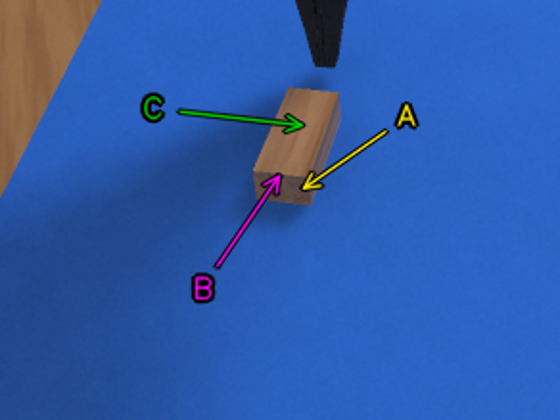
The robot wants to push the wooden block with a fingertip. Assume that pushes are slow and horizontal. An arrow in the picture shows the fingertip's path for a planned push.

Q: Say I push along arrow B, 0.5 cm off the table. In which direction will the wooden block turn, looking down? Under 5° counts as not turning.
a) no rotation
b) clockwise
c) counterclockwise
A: a
